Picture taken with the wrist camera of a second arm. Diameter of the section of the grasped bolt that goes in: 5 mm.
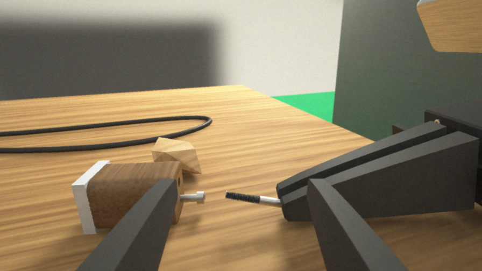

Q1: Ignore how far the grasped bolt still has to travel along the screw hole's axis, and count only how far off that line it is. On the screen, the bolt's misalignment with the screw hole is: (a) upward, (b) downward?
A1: (b) downward
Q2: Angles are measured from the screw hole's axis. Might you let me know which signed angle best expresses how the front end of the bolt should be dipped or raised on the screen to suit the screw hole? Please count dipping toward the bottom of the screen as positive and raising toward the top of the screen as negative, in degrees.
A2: +11°
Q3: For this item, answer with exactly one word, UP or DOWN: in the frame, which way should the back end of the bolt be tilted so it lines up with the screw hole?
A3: UP
